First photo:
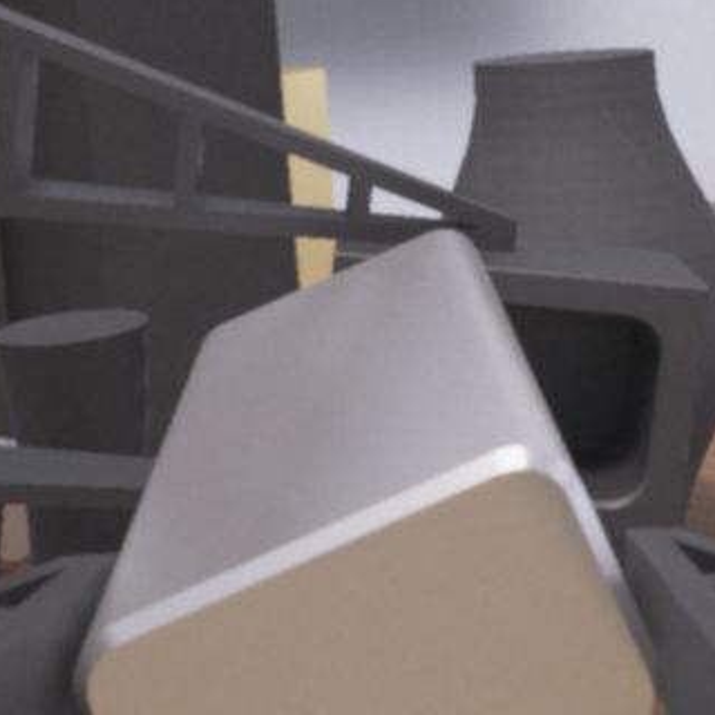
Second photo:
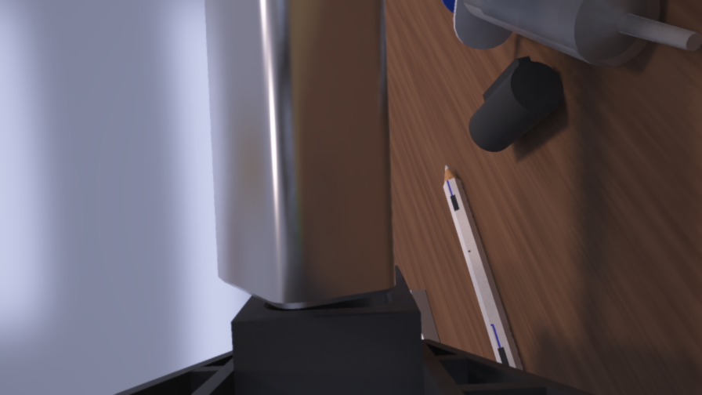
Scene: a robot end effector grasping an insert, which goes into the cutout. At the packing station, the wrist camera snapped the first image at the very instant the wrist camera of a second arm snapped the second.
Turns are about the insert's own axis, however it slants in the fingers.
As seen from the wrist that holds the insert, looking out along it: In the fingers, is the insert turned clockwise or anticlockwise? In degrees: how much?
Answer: 22 degrees anticlockwise

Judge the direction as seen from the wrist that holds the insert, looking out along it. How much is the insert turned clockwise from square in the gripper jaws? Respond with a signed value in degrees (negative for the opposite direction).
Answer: -22

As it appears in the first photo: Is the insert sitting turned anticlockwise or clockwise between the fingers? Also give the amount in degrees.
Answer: 22 degrees anticlockwise
